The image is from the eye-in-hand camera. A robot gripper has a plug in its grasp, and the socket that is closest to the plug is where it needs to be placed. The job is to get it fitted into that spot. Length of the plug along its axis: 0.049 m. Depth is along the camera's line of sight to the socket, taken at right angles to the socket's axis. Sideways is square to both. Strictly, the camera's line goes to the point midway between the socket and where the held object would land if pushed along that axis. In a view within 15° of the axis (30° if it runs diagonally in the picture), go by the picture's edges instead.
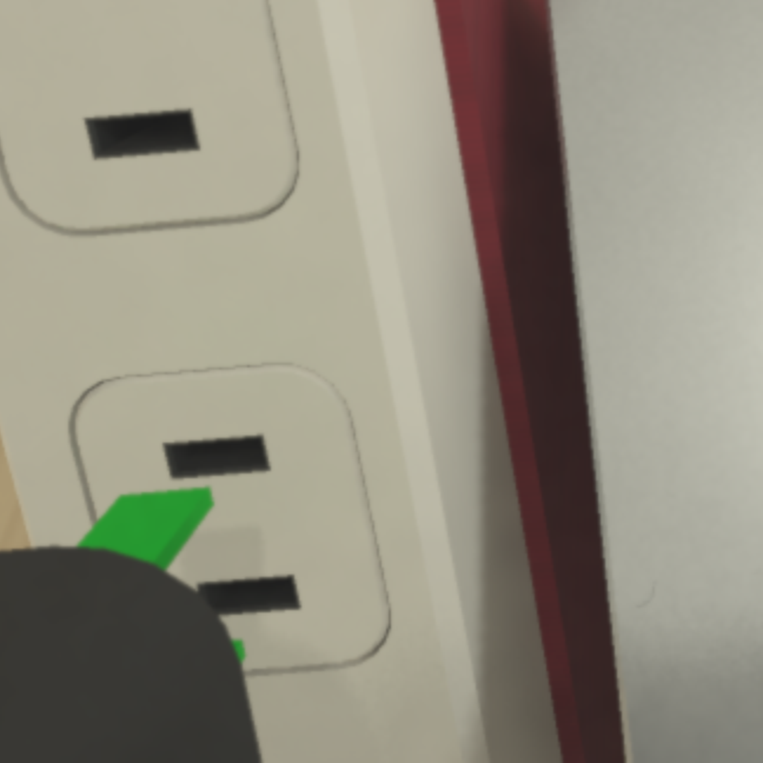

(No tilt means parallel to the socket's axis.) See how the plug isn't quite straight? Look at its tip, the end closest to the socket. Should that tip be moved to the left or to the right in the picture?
Right
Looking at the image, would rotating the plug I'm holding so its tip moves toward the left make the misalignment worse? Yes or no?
Yes
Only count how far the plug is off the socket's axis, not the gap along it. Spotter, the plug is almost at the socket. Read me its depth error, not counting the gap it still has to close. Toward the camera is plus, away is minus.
+2.6 mm
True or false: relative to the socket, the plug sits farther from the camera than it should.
False
